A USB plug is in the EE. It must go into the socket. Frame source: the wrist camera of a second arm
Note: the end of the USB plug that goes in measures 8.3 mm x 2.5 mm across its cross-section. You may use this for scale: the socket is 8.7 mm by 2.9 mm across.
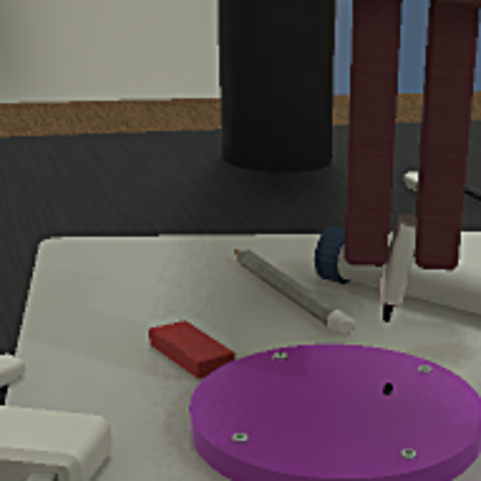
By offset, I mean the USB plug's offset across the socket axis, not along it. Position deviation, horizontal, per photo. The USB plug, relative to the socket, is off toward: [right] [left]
Left
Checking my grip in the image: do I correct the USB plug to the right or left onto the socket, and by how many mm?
Right, 2 mm
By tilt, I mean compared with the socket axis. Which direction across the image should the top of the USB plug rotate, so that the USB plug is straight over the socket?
Left
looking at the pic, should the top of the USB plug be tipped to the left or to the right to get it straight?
left
